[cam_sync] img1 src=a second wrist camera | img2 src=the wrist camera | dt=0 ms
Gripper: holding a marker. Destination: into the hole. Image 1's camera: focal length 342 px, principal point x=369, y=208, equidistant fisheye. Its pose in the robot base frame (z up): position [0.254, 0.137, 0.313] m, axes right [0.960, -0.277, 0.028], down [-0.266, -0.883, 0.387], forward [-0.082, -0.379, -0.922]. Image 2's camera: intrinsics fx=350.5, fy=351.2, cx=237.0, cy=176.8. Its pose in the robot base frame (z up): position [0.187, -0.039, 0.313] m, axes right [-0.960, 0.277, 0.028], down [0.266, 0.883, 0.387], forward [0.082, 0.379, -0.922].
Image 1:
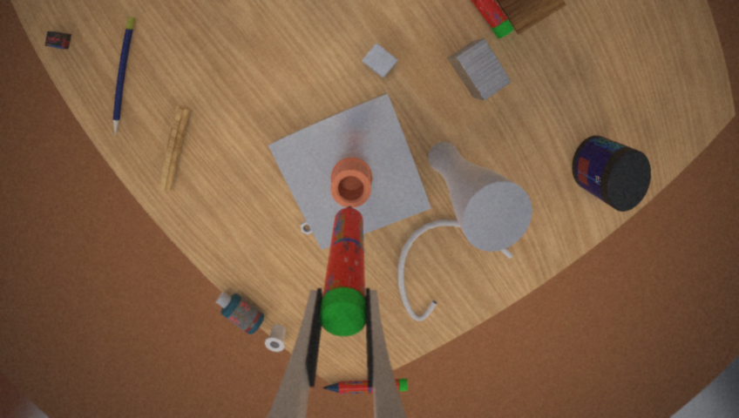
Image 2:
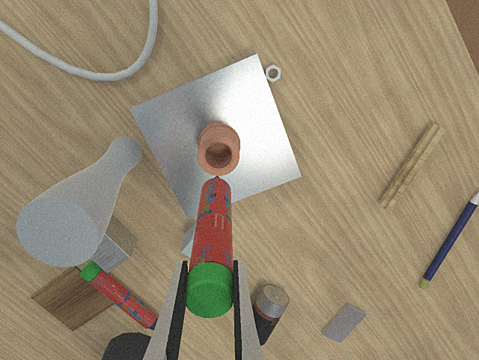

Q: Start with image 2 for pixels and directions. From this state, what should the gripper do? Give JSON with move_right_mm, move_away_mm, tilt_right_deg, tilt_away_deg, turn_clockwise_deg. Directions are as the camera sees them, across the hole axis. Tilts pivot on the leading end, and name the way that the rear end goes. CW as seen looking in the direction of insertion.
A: {"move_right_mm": 0.0, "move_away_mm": -0.8, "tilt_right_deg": 0, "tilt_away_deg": 0, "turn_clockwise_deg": 0}
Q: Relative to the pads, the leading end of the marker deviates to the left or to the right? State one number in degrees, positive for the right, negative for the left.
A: 0
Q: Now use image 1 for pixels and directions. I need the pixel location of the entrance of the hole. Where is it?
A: x=350, y=189
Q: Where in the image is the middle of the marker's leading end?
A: x=349, y=206
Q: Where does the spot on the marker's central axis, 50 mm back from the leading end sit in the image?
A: x=347, y=239
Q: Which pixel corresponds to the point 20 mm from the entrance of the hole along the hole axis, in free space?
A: x=350, y=197
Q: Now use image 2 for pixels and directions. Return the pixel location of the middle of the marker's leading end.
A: x=217, y=177
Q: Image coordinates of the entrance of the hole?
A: x=218, y=156
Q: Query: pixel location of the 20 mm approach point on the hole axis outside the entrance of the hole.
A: x=218, y=165
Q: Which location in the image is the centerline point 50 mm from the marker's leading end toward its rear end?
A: x=214, y=211
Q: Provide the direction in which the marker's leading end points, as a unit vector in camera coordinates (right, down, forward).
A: [-0.03, -0.39, 0.92]
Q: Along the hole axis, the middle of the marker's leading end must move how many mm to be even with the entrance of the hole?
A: 40.3 mm
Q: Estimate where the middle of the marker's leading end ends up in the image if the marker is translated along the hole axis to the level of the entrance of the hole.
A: x=218, y=157
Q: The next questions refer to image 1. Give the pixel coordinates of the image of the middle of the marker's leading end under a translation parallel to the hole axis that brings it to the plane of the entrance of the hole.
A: x=350, y=188
